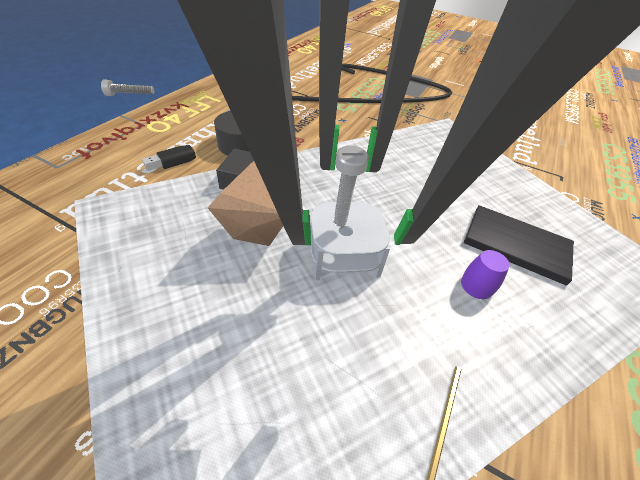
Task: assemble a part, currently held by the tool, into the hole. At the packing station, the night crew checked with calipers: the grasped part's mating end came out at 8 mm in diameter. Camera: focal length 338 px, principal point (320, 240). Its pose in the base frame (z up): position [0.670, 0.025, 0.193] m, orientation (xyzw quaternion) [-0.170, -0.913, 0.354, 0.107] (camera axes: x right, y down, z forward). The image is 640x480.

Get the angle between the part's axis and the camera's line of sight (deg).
43 degrees
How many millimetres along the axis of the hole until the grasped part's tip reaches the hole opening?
6.8 mm
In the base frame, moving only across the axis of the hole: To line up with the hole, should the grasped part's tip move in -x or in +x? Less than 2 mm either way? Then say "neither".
-x
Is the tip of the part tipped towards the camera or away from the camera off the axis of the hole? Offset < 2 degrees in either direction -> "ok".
away
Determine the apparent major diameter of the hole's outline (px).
15 px
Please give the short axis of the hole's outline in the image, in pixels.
10 px
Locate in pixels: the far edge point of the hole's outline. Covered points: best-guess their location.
(346, 225)
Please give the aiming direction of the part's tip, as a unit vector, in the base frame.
[-0.02, -0.07, -1.00]
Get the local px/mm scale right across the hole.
1.7
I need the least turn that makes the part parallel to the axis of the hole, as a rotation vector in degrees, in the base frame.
[4, -1, 0]
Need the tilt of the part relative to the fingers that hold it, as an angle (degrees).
6 degrees
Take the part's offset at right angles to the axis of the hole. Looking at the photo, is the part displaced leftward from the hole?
Yes
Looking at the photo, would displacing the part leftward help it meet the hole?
No
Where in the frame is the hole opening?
(345, 230)
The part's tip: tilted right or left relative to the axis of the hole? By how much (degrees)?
left, 1 degree
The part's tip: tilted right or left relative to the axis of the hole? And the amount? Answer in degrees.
left, 1 degree
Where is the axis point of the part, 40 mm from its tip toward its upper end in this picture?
(350, 166)
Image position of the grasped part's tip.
(339, 221)
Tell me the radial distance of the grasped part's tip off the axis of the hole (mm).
4.3 mm
